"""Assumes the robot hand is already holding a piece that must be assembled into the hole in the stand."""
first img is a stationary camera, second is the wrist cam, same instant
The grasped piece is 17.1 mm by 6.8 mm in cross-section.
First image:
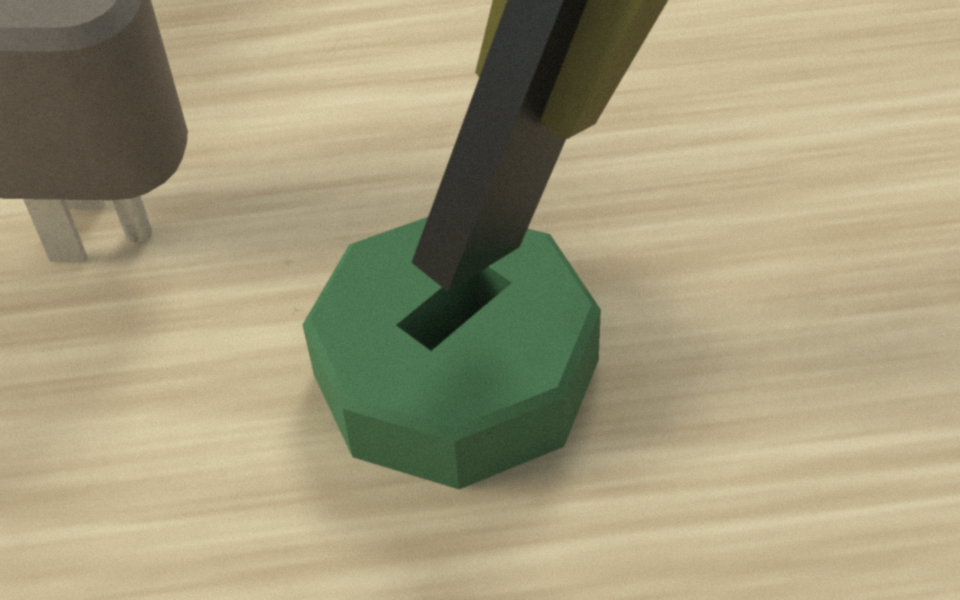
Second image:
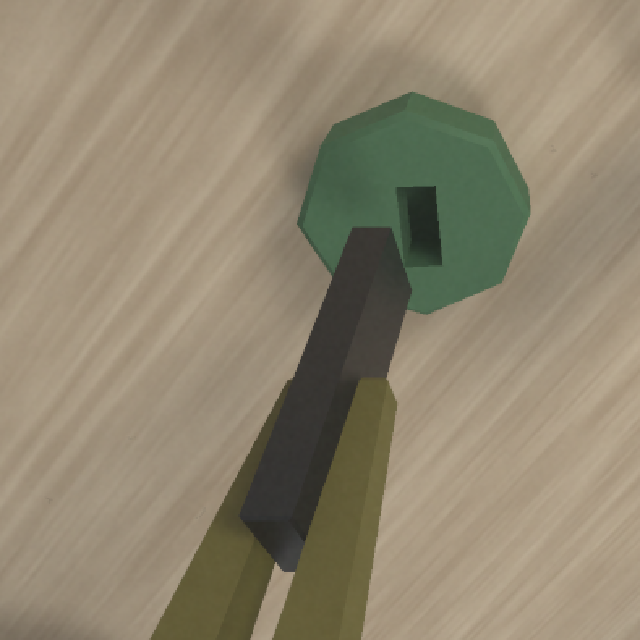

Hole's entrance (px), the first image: (454, 303)
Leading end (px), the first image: (465, 257)
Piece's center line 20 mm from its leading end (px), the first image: (510, 146)
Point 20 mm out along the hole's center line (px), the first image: (446, 213)
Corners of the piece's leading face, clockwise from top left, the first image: (414, 265), (484, 225), (514, 248), (446, 290)
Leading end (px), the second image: (383, 258)
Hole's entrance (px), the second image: (419, 227)
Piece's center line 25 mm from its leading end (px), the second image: (345, 373)
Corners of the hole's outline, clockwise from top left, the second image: (395, 187), (435, 186), (442, 265), (404, 267)
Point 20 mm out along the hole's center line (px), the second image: (409, 275)
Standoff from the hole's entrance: 15 mm
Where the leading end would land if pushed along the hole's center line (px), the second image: (394, 222)
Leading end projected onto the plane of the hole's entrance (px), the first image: (471, 325)
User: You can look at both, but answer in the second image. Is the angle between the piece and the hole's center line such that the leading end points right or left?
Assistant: Right
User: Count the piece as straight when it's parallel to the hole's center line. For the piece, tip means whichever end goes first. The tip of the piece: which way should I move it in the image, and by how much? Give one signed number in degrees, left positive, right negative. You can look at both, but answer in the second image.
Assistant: 3°
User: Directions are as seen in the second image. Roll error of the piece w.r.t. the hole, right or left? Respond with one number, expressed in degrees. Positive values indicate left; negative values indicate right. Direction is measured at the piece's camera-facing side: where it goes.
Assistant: 3
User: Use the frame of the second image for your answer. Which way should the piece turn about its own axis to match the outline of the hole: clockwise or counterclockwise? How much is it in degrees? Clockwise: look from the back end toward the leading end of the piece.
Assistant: 3 degrees clockwise
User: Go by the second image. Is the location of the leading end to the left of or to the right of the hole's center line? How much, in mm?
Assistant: 5 mm left
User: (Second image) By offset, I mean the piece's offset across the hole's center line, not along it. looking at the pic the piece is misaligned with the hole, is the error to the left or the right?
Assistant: to the left
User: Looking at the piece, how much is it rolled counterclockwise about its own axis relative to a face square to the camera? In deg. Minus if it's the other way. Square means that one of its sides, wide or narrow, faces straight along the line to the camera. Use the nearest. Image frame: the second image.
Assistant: 25
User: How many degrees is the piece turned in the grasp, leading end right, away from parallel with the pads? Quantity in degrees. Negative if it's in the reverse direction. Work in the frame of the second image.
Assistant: 0
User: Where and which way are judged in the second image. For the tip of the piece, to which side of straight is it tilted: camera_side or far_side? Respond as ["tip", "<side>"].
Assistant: ["tip", "camera_side"]
